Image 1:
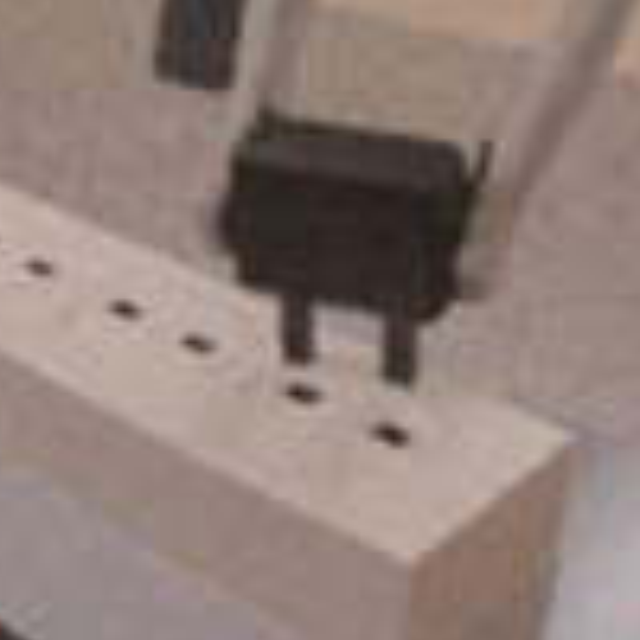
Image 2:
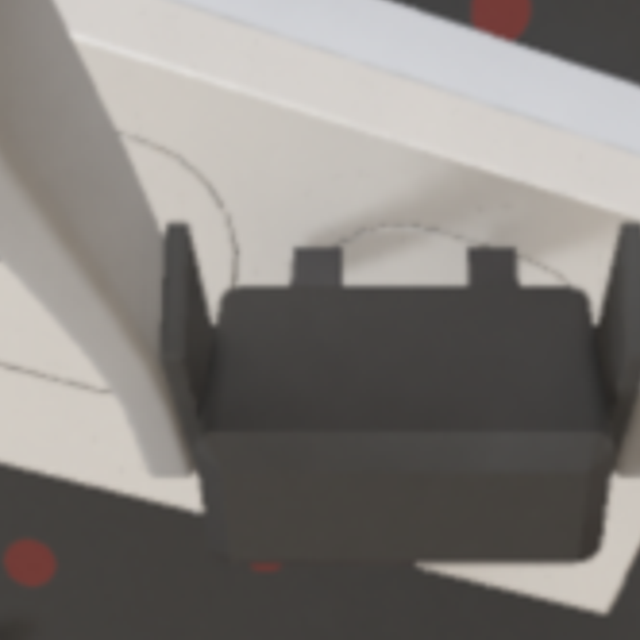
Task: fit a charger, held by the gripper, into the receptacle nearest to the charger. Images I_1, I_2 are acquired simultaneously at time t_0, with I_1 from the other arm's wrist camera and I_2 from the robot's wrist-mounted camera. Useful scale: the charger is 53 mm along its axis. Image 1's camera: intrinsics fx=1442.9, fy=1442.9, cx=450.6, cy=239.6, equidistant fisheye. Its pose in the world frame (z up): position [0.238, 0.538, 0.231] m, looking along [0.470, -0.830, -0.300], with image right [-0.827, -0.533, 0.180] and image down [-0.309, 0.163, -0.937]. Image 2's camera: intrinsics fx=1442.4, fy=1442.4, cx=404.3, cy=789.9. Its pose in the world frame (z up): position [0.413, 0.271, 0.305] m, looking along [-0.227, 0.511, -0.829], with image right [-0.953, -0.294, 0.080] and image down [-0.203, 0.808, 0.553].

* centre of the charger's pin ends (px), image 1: [348, 371]
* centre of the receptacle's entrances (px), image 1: [345, 413]
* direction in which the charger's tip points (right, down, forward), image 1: [-0.03, 0.86, 0.51]
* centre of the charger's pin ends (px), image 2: [404, 259]
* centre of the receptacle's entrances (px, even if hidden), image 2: [439, 364]
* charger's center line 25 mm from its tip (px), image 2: [404, 368]
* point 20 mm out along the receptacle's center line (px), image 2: [449, 432]
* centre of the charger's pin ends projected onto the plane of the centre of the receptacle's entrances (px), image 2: [404, 256]
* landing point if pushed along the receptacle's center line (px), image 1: [348, 375]
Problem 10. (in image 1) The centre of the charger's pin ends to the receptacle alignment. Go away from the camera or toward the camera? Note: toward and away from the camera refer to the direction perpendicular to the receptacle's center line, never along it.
toward
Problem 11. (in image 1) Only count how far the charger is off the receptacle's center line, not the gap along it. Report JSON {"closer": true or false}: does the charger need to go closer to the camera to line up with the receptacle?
{"closer": true}
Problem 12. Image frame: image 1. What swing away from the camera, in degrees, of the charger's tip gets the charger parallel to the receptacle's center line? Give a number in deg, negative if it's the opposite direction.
-7
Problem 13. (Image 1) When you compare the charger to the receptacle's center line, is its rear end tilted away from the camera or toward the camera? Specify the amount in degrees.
toward, 7 degrees
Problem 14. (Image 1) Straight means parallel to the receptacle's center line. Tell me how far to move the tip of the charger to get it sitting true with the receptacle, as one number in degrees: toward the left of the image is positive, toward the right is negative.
5°
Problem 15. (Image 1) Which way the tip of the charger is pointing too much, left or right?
It points too much to the right.
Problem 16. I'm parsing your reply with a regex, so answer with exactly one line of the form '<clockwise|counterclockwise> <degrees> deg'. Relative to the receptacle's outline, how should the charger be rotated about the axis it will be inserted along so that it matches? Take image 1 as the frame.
clockwise 18 deg
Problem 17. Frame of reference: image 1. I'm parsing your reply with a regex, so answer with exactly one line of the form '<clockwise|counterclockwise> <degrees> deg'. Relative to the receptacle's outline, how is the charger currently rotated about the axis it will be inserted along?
counterclockwise 18 deg
